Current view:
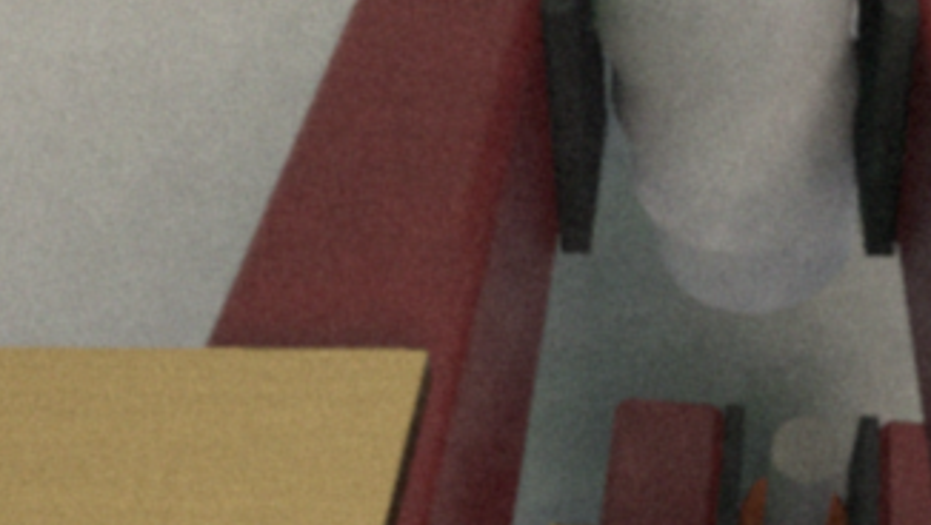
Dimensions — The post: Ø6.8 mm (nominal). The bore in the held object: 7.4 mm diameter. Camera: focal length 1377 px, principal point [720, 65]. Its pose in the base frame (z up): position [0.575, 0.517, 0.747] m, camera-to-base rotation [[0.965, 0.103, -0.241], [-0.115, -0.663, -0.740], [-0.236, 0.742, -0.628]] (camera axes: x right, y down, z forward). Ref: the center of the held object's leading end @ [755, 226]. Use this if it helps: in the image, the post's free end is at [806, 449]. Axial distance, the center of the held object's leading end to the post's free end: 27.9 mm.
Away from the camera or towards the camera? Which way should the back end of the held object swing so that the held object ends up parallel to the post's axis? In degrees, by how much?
1° towards
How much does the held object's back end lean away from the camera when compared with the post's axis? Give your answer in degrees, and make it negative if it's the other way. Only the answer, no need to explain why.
1
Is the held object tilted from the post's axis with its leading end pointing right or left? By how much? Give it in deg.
7° right
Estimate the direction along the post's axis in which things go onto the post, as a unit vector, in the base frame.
[-0.14, -0.99, -0.02]
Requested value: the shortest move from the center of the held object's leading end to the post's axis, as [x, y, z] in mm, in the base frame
[7.6, -1.3, 6.4]
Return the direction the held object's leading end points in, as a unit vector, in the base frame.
[-0.02, -1.00, -0.02]
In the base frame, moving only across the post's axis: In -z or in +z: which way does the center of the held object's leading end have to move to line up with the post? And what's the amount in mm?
6.4 mm +z
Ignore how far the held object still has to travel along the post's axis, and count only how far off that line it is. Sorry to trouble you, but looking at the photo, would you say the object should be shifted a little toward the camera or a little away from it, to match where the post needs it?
toward
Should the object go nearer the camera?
Yes
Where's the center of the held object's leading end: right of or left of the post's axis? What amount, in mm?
7.0 mm left
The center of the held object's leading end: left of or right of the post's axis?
left
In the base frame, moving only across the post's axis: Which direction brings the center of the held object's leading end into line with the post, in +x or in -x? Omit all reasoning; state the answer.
+x
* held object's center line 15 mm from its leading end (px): [740, 119]
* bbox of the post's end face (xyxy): [771, 416, 840, 482]
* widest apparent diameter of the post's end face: 70 px
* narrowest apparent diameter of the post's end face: 65 px
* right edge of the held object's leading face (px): [855, 233]
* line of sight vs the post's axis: 23°
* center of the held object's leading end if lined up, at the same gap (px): [829, 311]
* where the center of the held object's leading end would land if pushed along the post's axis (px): [744, 372]
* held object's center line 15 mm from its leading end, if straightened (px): [763, 123]
